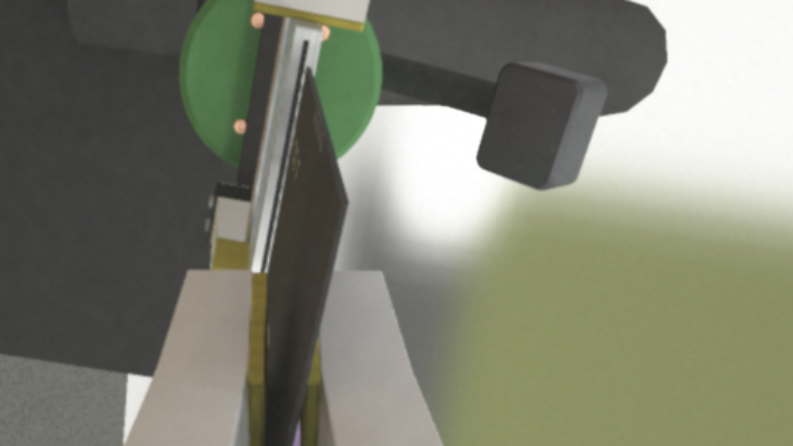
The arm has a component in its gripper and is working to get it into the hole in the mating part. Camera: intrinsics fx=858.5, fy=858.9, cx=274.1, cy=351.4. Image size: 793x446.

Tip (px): x=282, y=201
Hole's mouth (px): x=282, y=170
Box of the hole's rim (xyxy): [258, 44, 308, 280]
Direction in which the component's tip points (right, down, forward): [-0.01, -0.46, 0.89]
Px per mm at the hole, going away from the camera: 4.6
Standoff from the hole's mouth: 13 mm
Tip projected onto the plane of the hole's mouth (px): x=282, y=183
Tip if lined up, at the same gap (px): x=282, y=187
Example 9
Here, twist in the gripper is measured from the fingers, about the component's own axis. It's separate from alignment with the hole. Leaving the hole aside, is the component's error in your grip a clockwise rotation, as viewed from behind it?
Yes
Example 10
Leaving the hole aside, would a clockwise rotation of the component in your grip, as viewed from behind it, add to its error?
Yes
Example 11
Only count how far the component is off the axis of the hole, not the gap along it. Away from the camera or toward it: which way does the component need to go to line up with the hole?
toward
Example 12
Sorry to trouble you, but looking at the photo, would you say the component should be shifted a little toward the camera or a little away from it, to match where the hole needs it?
toward
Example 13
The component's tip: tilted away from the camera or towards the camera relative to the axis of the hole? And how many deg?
0°
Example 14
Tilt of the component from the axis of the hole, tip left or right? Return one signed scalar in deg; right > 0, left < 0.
-1
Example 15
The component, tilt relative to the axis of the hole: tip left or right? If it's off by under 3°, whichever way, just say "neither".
neither
